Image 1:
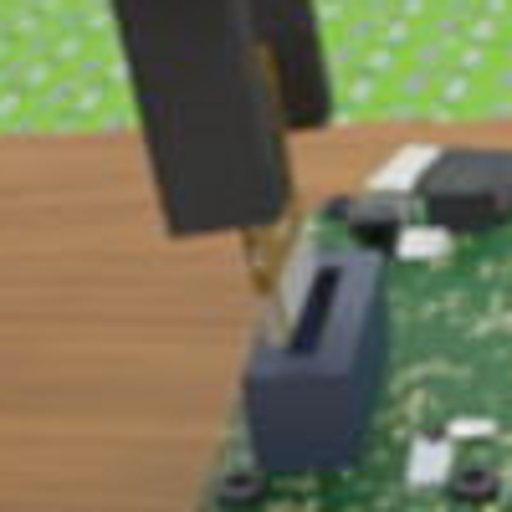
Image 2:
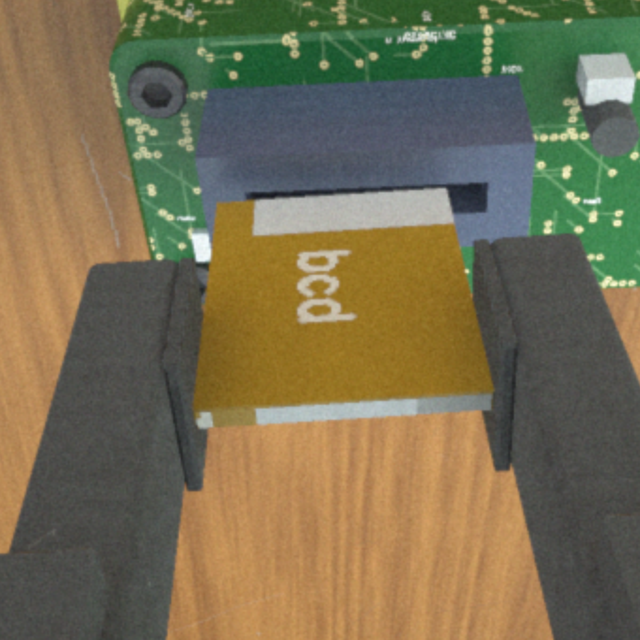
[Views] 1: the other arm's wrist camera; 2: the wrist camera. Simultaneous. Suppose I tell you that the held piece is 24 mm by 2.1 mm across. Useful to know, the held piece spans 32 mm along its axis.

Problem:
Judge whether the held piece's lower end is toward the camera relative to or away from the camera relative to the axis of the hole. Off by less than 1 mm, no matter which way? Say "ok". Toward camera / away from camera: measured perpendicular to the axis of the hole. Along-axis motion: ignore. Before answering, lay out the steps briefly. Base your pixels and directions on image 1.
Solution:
Image 1: leading end at [294, 306], hole at [315, 309]
Image 2: leading end at [331, 203], hole at [366, 202]
Let g be the gap along the axis, d the offset away from image 1's camera, and s the offset to the right in image 1
s ≈ -2.7 mm
In image 1 it looks 0.7 mm out along the axis: 0.9 g + 0.44 d = 0.7
In image 2 it looks -3.7 mm across the axis (right is positive): 0.98 d + 0.22 s = -3.7
Solving: g = 2.3 mm, d = -3.2 mm
Final answer: Toward

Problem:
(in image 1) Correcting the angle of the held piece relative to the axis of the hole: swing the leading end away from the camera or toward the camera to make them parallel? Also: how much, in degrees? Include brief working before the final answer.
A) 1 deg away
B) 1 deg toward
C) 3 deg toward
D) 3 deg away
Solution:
Leading end at [294, 306]
10 mm back along its center line: [277, 235]
If it were straight, that would be at [285, 235]
The difference has a component of 1.8 px away from the camera
At about 3.13 px/mm, that's 1.8 / 3.13 = 0.6 mm
Its tail end leans asin(0.6 / 10) = 3° that way, so its leading end points toward the camera
Final answer: D

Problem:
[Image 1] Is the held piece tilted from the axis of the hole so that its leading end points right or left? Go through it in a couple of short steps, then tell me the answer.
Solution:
Leading end at [294, 306]
10 mm back along its center line: [277, 235]
If it were straight, that would be at [285, 235]
The difference has a component of 7.3 px left
At about 7.91 px/mm, that's 7.3 / 7.91 = 0.9 mm
Its tail end leans asin(0.9 / 10) = 5° that way, so its leading end points right
Final answer: Right
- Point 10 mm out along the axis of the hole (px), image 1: [306, 239]
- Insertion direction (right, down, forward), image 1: [0.06, 0.86, 0.50]
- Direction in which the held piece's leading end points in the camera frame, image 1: [0.16, 0.88, 0.46]
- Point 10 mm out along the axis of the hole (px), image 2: [369, 263]
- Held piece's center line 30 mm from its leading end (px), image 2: [343, 394]
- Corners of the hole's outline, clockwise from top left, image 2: [244, 192], [488, 182], [486, 212], [248, 222]
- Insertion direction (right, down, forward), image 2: [0.00, -0.65, 0.76]
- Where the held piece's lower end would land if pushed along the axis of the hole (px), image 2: [331, 189]
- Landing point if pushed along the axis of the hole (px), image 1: [296, 322]

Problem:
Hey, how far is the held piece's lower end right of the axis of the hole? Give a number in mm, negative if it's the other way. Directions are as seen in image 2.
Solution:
-3.7
